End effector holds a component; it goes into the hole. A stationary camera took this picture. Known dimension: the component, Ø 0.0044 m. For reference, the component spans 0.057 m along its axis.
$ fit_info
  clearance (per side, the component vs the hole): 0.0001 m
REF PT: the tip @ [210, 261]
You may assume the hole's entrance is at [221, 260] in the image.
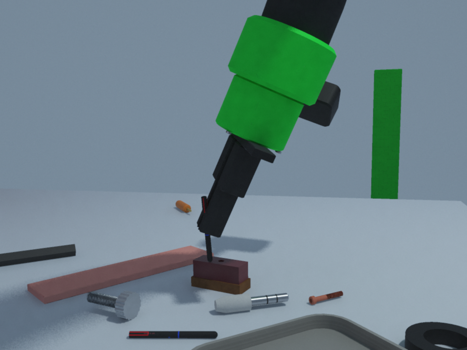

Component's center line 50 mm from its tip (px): [204, 204]
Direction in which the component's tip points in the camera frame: [0.07, 0.94, 0.33]

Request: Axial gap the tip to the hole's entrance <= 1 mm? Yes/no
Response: Yes
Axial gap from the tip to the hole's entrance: 0.2 mm
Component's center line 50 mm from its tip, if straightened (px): [208, 201]
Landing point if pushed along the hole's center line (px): [210, 261]

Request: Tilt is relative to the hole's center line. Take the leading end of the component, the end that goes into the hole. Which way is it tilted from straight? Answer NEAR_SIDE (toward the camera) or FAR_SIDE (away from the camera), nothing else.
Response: FAR_SIDE

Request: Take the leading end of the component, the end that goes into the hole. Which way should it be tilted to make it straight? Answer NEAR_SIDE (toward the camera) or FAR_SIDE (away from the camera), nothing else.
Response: NEAR_SIDE

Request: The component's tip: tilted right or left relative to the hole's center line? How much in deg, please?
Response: Right, 3.7°

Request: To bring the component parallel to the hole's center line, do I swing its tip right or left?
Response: Left

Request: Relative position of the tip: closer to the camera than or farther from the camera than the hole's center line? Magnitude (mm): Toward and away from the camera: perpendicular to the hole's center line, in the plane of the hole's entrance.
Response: Can't tell exactly from this view: probably between 7.0 mm closer and 5.0 mm farther. I'd look again from closer, or from another side.
